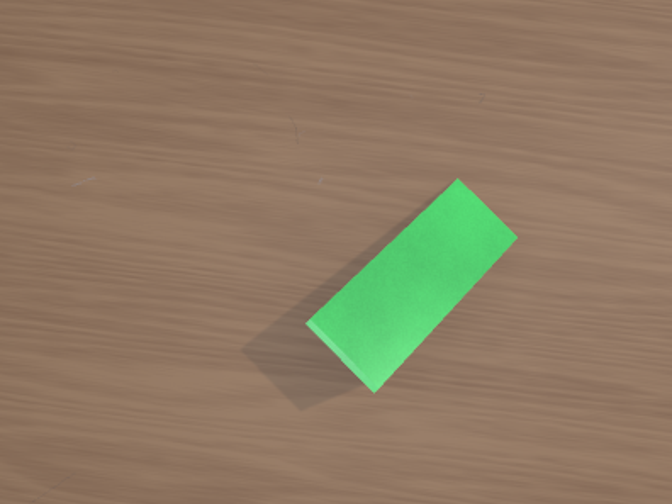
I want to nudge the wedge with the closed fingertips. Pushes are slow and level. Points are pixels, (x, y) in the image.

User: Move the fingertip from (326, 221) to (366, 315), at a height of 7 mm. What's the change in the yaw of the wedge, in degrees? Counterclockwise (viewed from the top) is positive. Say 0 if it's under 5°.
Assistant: 26
